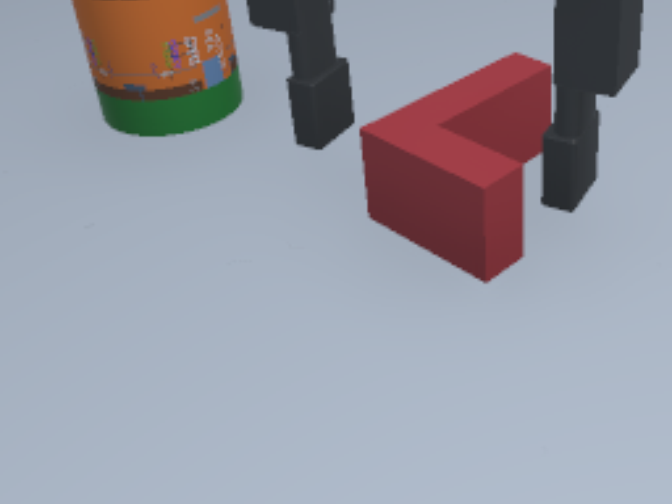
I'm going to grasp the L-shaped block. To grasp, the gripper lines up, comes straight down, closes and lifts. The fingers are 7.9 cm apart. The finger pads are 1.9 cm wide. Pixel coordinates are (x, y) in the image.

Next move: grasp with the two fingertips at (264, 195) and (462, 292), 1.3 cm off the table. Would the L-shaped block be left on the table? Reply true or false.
true
